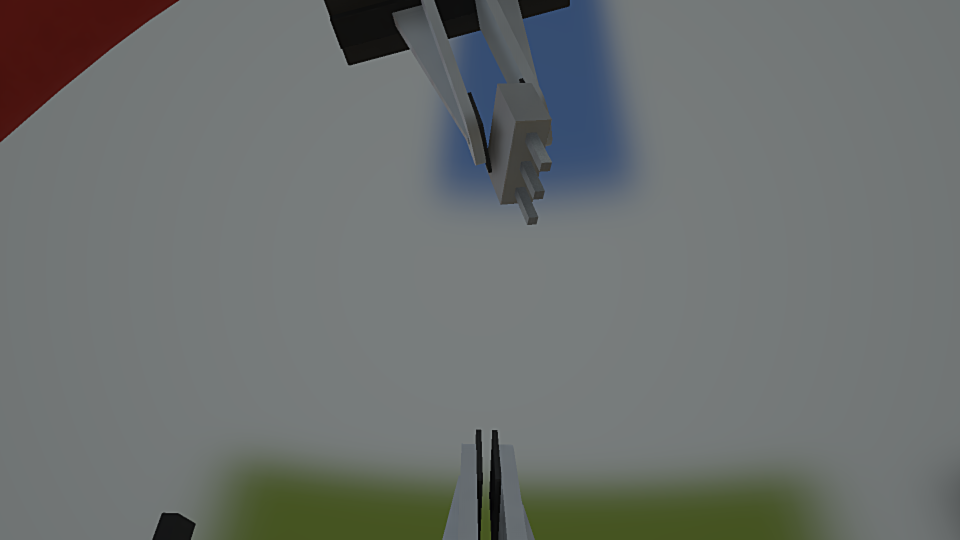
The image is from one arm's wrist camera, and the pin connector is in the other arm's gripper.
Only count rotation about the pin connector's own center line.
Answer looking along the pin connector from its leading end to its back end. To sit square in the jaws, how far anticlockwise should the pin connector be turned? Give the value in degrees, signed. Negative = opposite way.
16
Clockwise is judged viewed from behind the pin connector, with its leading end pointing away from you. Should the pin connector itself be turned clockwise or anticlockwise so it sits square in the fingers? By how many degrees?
clockwise, 16°
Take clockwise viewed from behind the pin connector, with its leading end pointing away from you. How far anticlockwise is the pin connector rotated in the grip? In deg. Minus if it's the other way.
16
